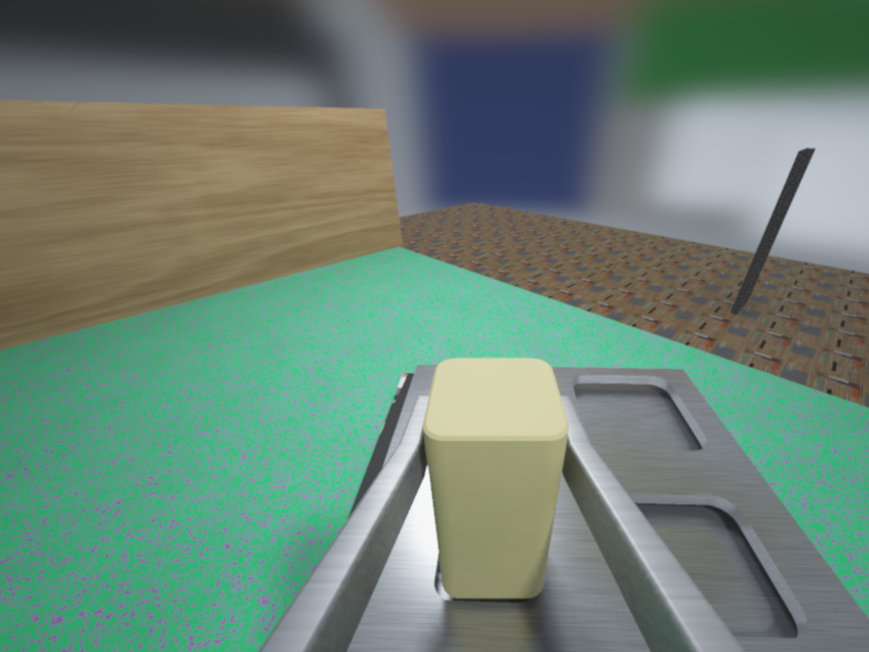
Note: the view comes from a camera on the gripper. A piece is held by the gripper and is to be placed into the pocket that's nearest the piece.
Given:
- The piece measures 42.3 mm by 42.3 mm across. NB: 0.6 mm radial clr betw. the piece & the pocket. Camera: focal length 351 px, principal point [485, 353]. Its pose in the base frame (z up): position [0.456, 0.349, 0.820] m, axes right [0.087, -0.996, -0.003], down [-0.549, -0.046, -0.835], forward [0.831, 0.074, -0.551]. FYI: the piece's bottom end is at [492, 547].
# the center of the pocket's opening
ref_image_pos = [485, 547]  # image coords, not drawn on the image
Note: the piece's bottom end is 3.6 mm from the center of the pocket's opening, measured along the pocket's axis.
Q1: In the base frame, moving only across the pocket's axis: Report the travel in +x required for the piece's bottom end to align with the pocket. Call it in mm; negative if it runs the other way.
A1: 1.3
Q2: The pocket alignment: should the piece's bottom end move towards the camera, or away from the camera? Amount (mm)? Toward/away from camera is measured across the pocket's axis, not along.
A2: 1.6 mm away
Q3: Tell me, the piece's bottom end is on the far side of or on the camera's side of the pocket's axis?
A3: camera's side
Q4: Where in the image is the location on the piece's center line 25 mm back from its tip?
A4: [492, 512]
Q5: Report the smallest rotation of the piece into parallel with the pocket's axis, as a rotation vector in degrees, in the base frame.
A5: [0, -2, 0]
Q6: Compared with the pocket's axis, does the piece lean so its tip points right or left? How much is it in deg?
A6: 0.1° left
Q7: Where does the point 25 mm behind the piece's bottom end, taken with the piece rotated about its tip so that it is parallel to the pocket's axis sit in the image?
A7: [492, 515]
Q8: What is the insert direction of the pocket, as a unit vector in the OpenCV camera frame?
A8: [0.00, 0.83, 0.55]
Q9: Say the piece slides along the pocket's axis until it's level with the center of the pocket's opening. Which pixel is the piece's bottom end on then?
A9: [492, 551]
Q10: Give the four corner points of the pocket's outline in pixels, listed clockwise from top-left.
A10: [444, 503], [529, 506], [537, 603], [431, 599]
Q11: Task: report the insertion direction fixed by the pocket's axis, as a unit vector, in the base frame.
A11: [0.00, 0.00, -1.00]
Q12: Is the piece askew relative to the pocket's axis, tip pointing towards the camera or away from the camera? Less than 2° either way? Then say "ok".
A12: towards
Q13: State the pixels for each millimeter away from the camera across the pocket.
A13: 2.2
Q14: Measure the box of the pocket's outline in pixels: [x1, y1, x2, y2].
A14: [431, 503, 537, 603]
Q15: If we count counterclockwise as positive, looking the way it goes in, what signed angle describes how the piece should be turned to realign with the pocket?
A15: -1.8°
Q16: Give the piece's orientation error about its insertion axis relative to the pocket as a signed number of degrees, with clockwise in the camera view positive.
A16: -1.8°
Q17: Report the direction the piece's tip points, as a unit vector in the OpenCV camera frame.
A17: [0.00, 0.86, 0.51]
